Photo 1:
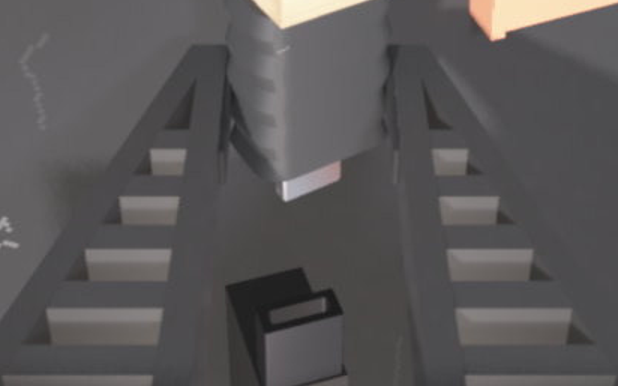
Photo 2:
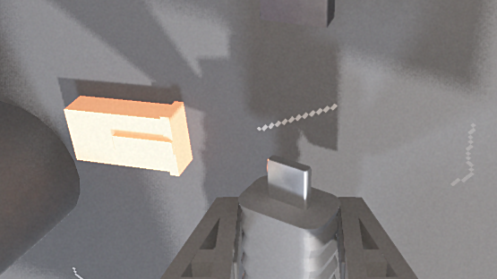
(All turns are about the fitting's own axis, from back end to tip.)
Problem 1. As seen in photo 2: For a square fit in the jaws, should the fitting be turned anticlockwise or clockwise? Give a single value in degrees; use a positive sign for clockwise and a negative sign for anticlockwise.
-30
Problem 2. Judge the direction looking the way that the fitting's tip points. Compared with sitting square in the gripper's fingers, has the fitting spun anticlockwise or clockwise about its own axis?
Anticlockwise
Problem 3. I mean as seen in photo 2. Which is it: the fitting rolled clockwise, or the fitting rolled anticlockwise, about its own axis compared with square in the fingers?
Clockwise
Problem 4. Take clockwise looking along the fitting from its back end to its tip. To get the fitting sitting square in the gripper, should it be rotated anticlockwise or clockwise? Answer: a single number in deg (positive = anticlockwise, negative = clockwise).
-30
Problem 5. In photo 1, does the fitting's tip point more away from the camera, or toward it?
Away
